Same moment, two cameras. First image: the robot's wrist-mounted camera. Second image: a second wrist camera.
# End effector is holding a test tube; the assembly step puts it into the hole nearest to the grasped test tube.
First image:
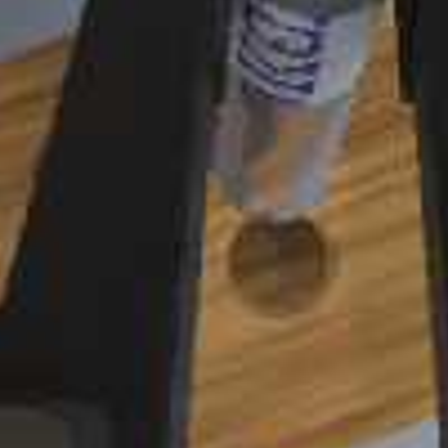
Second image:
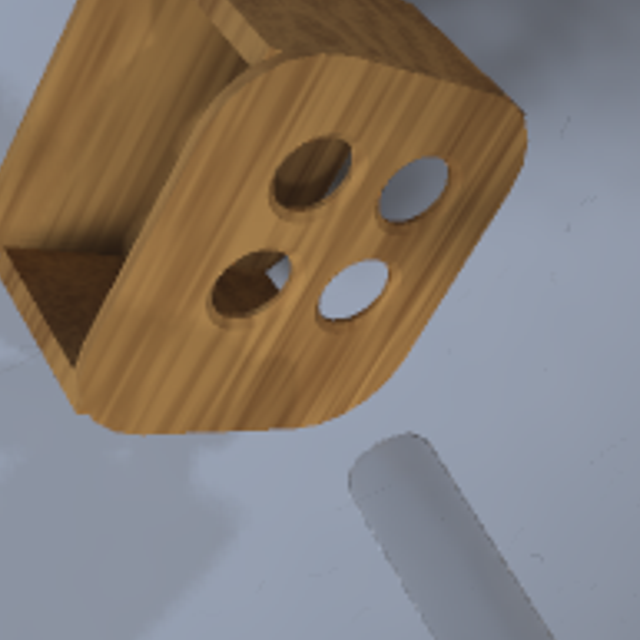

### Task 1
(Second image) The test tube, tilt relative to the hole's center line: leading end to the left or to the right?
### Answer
right
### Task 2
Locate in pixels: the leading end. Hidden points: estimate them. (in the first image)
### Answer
(271, 170)
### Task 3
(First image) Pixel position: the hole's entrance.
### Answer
(278, 256)
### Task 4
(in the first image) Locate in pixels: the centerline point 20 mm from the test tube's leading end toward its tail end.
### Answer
(286, 91)
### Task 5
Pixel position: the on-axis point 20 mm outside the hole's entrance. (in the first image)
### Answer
(273, 202)
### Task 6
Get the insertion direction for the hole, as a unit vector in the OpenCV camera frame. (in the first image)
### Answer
[0.00, 0.40, 0.92]
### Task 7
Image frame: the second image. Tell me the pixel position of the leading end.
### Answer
(386, 461)
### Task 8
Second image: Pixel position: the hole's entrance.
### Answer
(256, 289)
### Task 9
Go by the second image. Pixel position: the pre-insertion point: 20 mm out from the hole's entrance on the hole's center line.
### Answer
(345, 410)
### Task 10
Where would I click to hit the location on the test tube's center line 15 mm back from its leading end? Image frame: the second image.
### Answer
(459, 581)
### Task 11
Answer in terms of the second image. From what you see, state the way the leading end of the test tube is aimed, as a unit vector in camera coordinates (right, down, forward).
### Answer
[-0.54, -0.66, 0.52]
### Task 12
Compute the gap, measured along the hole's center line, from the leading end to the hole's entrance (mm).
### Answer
27.4
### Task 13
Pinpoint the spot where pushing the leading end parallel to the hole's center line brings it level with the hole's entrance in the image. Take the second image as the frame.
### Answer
(261, 290)
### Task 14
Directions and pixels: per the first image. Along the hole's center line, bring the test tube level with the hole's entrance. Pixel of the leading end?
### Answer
(277, 249)
